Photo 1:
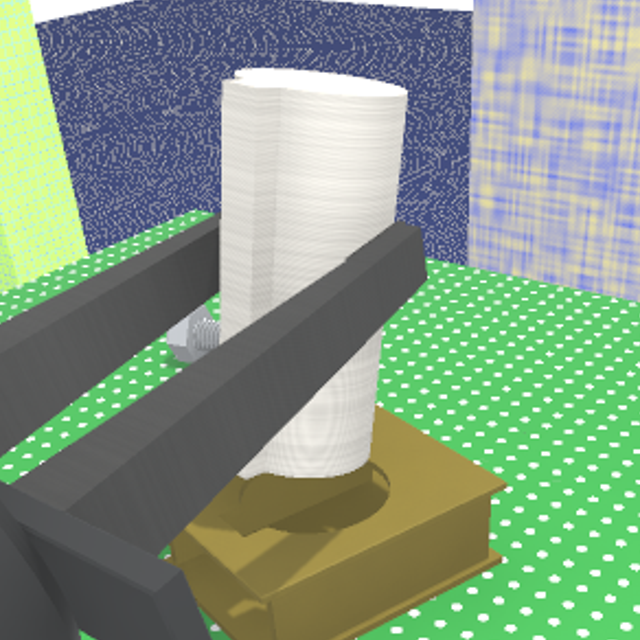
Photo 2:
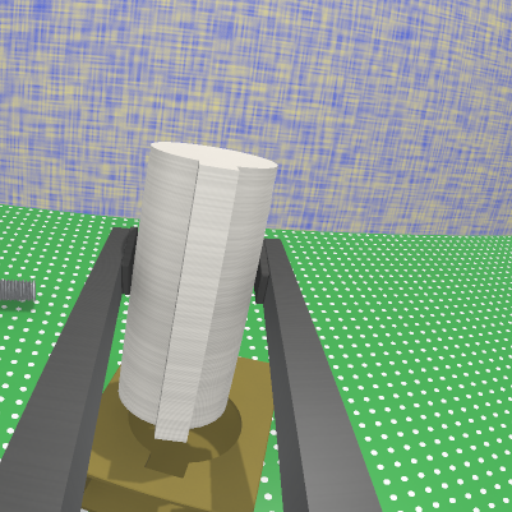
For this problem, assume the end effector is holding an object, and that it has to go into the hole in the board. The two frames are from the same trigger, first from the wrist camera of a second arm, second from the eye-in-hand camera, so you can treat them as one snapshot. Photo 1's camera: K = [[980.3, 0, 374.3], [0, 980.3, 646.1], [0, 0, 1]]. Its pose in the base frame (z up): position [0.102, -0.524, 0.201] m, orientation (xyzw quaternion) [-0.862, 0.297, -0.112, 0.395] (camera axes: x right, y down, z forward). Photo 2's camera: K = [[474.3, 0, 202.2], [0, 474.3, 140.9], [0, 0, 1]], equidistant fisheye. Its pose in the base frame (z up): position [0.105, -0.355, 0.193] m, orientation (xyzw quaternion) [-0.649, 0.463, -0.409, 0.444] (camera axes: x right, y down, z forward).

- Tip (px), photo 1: [299, 446]
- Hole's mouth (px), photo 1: [315, 490]
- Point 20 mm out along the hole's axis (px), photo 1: [308, 420]
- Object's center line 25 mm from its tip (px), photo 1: [305, 349]
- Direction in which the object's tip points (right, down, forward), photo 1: [-0.10, 0.81, 0.58]
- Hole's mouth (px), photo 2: [185, 418]
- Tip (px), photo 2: [172, 394]
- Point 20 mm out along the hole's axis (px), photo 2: [191, 379]
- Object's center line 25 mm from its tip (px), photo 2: [183, 332]
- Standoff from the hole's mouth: 10.5 mm
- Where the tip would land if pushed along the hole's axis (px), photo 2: [170, 414]
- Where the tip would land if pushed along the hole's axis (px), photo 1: [303, 481]

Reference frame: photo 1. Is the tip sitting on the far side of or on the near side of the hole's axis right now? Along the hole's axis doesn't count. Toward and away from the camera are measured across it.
Far side

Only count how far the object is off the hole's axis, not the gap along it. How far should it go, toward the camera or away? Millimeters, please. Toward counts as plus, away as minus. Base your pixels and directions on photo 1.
+4.7 mm

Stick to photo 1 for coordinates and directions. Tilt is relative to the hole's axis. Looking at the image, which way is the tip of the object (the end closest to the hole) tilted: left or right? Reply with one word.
left

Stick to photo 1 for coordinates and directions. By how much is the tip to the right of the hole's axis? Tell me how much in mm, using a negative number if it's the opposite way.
-2.8

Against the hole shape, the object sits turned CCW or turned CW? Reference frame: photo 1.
CCW

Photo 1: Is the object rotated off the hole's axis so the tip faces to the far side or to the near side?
Near side

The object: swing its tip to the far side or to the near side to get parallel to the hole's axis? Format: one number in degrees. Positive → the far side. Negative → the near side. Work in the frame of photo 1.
5
